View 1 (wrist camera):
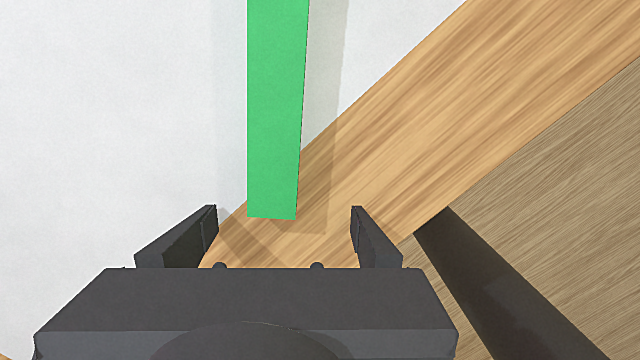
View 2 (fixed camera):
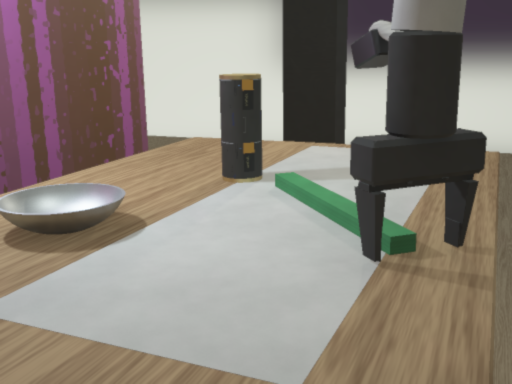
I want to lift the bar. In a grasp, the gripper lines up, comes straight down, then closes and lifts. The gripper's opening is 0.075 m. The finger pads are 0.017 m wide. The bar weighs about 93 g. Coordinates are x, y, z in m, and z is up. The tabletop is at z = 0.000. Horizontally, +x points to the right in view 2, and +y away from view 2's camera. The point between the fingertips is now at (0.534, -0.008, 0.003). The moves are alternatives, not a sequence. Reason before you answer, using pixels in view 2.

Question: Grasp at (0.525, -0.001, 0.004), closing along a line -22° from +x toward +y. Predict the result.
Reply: Open fingertips: (355, 243) and (448, 253)
Their height above the table: 0.004 m
Way in: clear.
The fingers overlap it by 0.012 m from their tips.
They meet a corner or a slope.
That's too steep for friction to hold.
Answer: It slips out as the fingers close.

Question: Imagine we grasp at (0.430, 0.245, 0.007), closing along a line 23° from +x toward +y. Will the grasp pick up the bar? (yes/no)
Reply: Open fingertips: (247, 182) and (302, 176)
Their height above the table: 0.007 m
Way in: clear.
The fingers overlap it by 0.009 m from their tips.
Width at the pads: 0.024 m
Once gripped, the pads press on it head-on.
Weight: about 93 g
Center of mass: (331, 205), 0.130 m horizontally from the middle of where it's gripped
The pads can hold that.
Answer: yes

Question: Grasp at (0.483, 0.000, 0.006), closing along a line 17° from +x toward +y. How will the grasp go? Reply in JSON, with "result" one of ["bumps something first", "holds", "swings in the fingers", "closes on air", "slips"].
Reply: Open fingertips: (307, 251) and (390, 241)
Their height above the table: 0.006 m
Way in: a finger hits the bar at (387, 227).
Answer: {"result": "bumps something first"}
